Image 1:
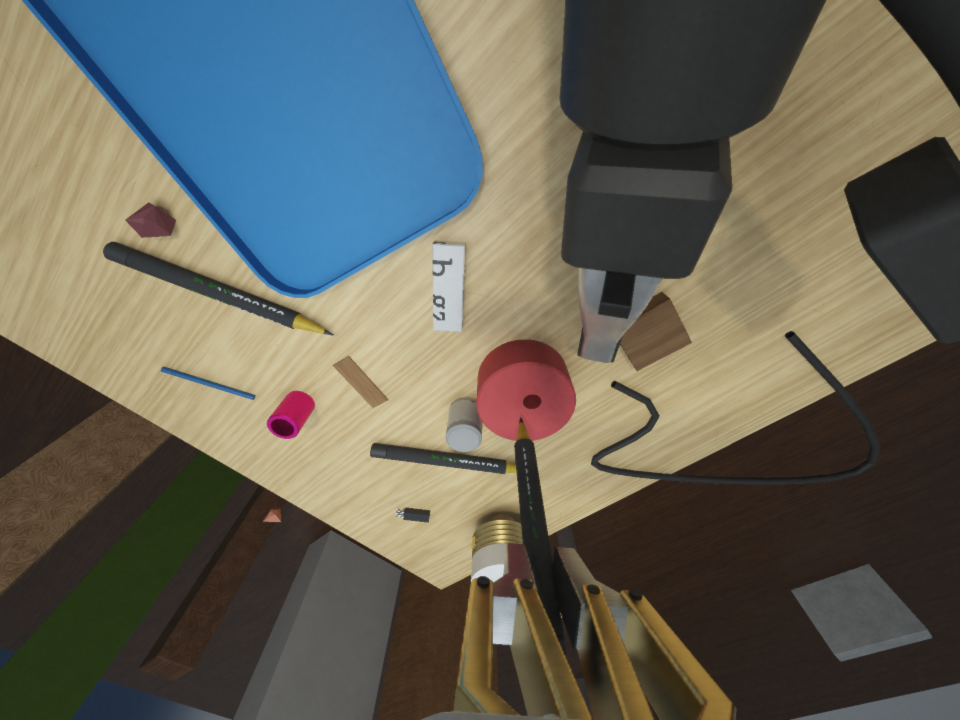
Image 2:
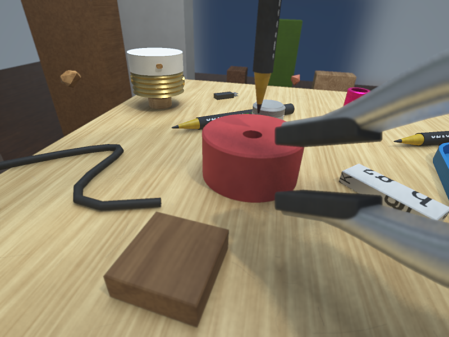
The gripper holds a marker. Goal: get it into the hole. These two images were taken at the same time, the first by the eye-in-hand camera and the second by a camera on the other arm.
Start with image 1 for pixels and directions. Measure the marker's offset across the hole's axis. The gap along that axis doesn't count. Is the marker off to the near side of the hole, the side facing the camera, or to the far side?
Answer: far
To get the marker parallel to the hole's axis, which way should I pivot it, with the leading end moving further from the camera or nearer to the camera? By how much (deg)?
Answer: 0°
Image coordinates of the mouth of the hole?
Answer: x=532, y=401
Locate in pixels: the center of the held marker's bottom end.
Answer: x=520, y=417
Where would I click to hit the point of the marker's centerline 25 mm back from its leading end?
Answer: x=524, y=444
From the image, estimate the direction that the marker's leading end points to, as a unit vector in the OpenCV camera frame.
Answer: [0.02, -0.51, 0.86]
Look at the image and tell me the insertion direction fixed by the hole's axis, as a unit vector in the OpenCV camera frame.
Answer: [0.02, -0.51, 0.86]
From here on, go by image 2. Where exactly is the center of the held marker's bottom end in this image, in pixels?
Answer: x=258, y=113
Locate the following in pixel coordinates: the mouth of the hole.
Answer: x=252, y=134
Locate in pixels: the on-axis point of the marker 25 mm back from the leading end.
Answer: x=262, y=73
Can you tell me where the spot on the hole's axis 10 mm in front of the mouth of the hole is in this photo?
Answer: x=253, y=119
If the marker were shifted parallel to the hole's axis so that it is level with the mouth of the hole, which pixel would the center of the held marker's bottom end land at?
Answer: x=256, y=129
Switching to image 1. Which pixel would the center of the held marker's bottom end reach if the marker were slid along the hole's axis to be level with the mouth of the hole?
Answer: x=519, y=407
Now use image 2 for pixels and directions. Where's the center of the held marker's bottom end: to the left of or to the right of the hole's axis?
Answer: right
